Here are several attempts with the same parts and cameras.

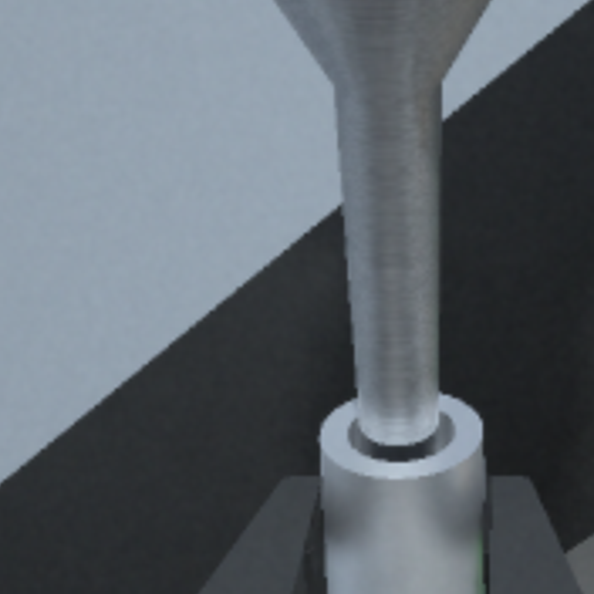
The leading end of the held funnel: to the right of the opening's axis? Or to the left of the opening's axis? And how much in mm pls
0.3 mm left

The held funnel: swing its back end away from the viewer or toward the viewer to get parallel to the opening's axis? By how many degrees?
2 deg away

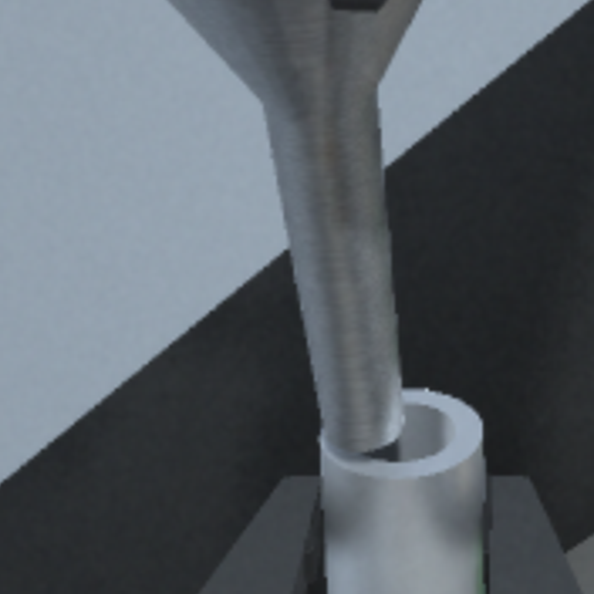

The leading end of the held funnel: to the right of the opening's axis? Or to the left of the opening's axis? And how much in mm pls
4.6 mm left

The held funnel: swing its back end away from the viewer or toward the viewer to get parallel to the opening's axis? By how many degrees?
8 deg away

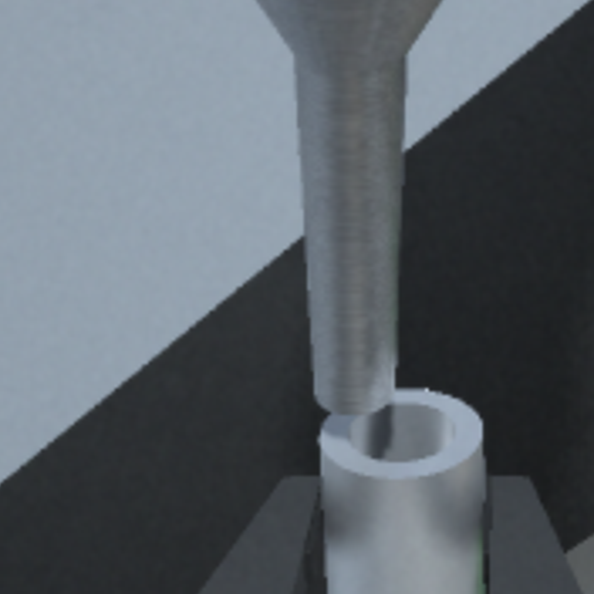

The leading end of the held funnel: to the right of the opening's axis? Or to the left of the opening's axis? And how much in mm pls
5.7 mm left

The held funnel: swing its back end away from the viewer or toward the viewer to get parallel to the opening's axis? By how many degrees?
7 deg away

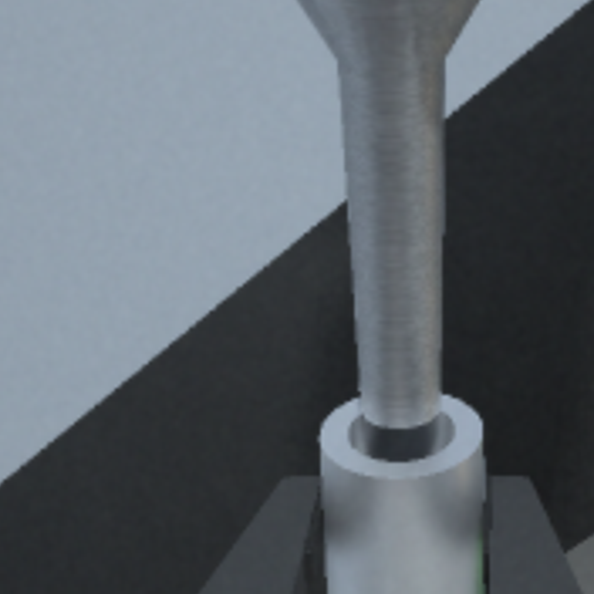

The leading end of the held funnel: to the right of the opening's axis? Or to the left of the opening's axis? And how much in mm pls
0.0 mm

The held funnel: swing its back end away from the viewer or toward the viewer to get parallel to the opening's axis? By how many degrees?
0 deg

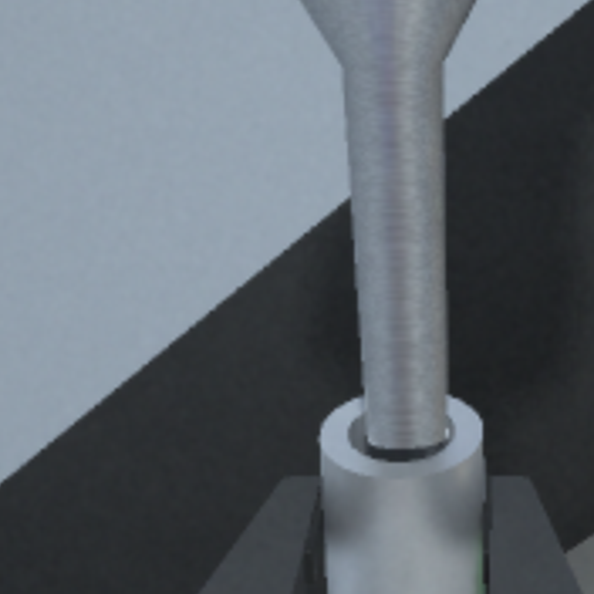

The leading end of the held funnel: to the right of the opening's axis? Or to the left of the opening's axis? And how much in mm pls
0.7 mm right

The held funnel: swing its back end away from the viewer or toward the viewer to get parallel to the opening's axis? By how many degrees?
17 deg toward

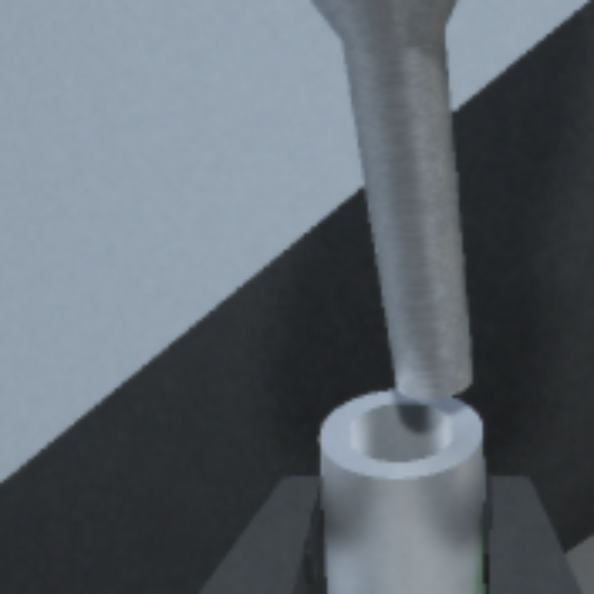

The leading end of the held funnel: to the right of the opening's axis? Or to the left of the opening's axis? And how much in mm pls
4.4 mm right

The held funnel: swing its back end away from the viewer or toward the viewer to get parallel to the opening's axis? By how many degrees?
4 deg toward

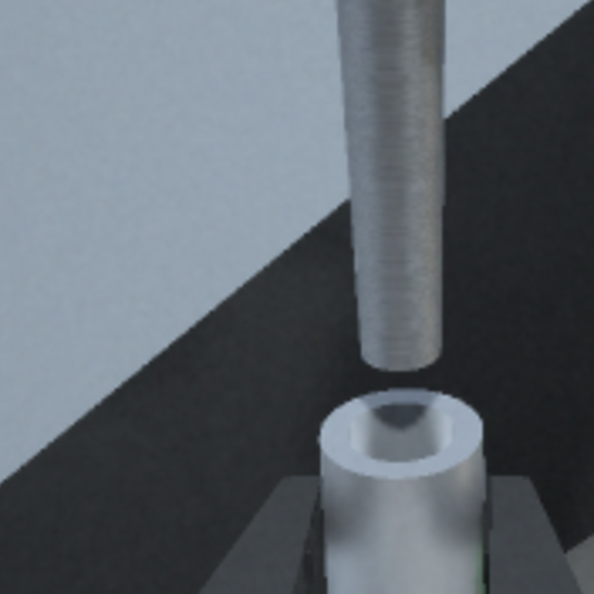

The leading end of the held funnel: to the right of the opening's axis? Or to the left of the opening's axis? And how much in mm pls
0.2 mm right

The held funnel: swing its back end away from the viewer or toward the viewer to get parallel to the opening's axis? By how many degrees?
0 deg

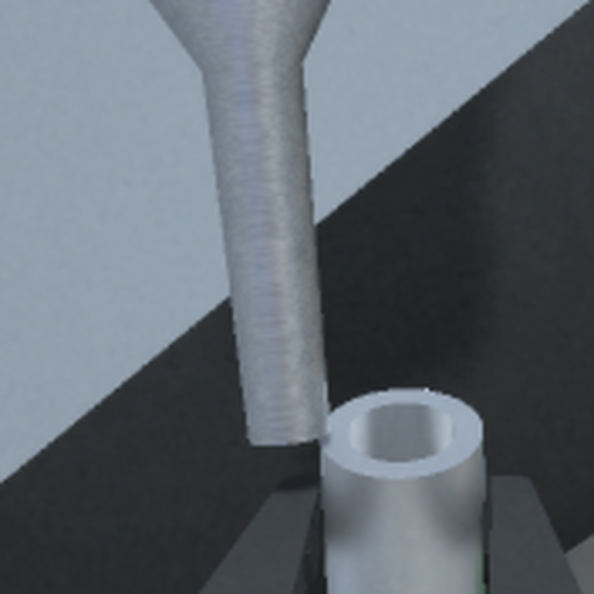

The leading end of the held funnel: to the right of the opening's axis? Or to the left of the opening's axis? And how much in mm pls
13.8 mm left

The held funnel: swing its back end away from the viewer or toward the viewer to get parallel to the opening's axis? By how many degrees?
21 deg toward
